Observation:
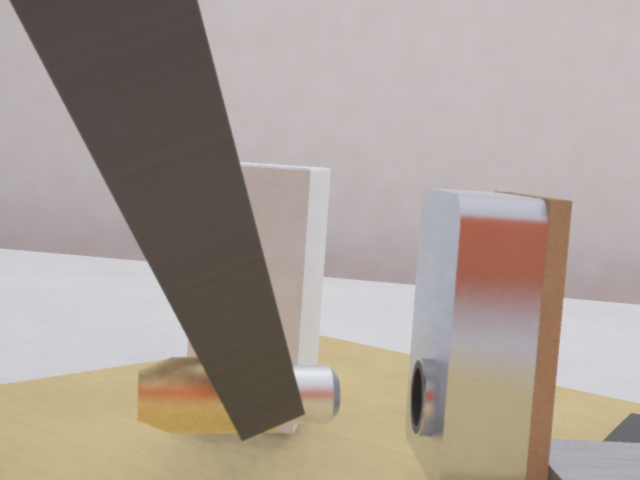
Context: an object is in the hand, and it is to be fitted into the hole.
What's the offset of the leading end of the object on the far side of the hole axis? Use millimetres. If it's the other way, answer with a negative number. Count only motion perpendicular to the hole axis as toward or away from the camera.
-10.0
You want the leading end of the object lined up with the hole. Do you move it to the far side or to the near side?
Far side
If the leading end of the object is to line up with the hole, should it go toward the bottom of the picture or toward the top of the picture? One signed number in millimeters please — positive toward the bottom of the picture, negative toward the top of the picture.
-0.3
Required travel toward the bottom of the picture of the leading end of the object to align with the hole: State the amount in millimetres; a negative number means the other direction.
-0.3
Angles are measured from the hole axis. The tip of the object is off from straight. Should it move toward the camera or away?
toward
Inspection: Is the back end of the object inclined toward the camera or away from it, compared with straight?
The back end is inclined 6° toward the camera.
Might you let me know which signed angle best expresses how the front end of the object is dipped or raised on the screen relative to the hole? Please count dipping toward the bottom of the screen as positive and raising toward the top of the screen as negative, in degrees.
-3°
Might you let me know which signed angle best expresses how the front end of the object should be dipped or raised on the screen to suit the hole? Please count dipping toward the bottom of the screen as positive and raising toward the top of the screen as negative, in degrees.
+3°
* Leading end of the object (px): (336, 394)
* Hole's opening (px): (416, 396)
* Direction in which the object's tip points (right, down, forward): [0.98, 0.02, 0.18]
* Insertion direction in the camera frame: [1.00, 0.06, 0.07]
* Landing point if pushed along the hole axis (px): (425, 398)
